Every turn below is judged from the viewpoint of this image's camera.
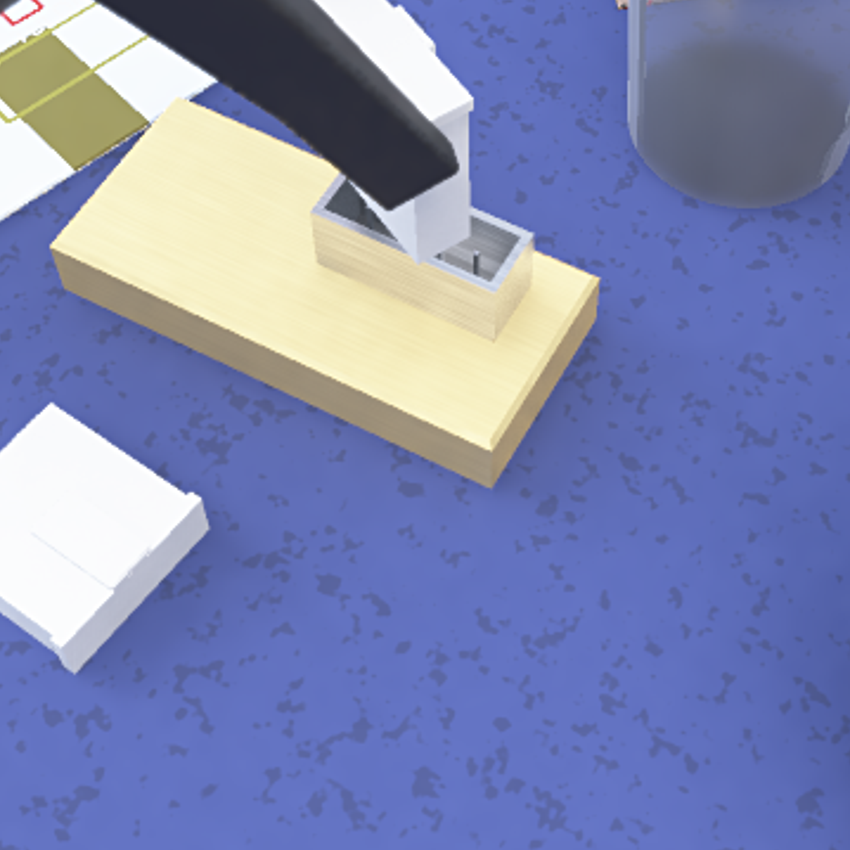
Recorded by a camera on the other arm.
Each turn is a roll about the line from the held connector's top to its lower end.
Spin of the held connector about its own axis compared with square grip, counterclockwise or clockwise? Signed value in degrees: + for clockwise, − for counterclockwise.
-19
